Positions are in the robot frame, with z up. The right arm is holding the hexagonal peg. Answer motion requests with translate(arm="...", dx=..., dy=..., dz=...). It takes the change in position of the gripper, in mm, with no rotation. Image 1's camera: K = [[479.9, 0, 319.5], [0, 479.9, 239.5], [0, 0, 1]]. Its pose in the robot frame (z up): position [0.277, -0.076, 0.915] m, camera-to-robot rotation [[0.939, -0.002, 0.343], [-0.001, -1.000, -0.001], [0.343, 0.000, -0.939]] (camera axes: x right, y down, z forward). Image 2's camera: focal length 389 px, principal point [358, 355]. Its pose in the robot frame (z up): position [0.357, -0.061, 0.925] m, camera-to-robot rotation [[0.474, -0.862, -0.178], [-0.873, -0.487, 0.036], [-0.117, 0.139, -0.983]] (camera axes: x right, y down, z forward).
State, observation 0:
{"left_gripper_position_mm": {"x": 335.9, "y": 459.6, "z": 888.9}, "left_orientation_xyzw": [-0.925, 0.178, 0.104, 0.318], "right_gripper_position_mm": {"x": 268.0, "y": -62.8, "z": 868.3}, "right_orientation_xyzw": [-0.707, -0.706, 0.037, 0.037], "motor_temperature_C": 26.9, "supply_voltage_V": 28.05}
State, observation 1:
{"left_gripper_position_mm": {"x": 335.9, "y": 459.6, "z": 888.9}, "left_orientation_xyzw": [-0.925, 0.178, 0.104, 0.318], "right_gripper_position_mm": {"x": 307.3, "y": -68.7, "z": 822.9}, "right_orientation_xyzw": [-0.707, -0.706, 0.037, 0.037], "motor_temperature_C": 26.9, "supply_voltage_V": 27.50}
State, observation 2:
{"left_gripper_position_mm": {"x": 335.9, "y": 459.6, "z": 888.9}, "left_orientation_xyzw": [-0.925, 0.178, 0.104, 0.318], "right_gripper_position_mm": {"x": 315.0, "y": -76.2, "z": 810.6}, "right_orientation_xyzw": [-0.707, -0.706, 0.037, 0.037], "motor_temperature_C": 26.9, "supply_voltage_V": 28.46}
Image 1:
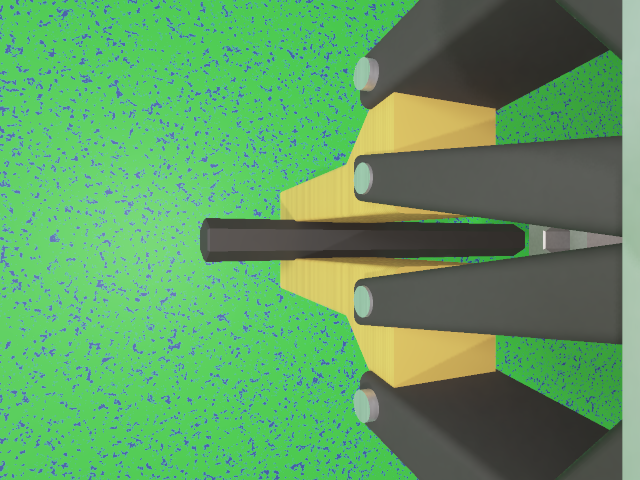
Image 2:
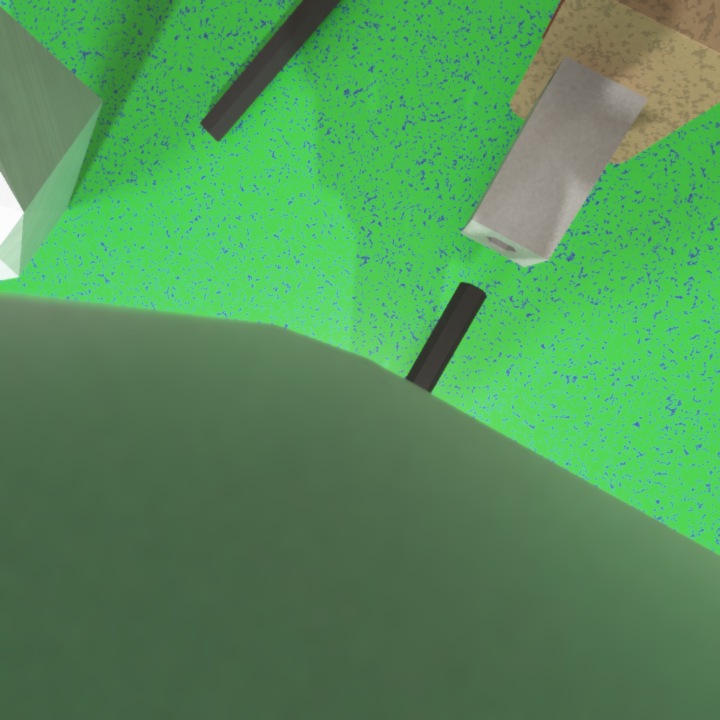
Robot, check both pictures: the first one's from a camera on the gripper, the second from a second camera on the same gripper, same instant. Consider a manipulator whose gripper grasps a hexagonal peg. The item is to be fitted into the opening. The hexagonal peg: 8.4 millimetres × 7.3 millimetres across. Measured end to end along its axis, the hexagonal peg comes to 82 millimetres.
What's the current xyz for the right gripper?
{"x": 315.0, "y": -76.2, "z": 810.6}
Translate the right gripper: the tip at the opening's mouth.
translate(arm="right", dx=12.8, dy=0.0, dz=1.3)
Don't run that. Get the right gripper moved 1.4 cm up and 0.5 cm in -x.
translate(arm="right", dx=-5.0, dy=0.0, dz=14.0)
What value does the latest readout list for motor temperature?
26.9 C
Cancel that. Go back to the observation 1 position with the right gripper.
translate(arm="right", dx=-7.7, dy=7.5, dz=12.3)
